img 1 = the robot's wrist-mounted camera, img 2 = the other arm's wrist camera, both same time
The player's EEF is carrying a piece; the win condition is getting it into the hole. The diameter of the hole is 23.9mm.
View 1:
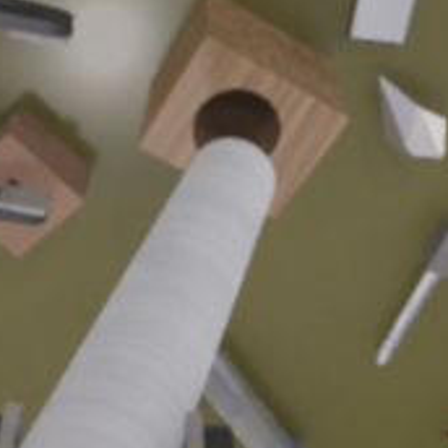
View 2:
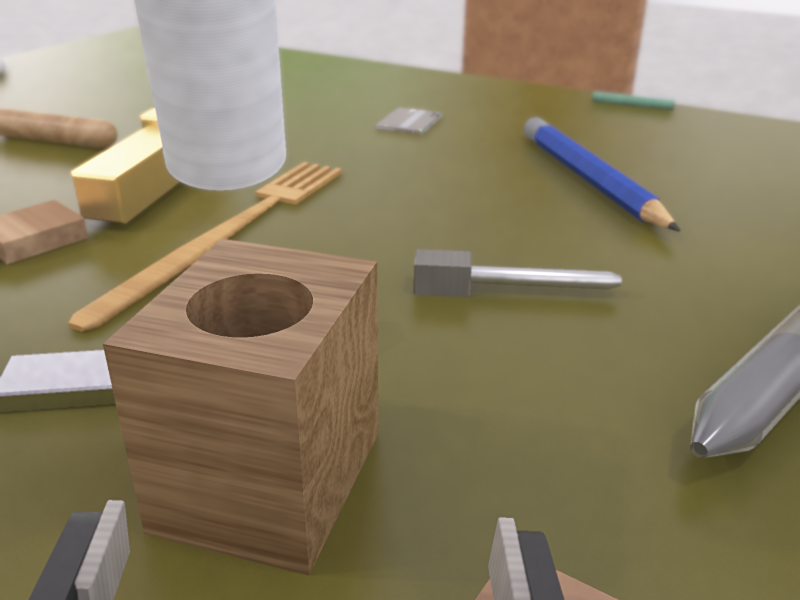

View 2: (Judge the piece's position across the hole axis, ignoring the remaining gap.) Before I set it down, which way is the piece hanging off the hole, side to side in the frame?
Left
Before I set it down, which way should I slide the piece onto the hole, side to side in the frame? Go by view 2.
Right
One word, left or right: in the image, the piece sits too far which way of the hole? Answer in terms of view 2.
left
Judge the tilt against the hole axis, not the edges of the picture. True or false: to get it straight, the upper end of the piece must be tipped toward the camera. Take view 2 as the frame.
False
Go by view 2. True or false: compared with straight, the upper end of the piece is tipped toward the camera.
True
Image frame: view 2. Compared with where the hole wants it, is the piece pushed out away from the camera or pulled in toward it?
Pulled in
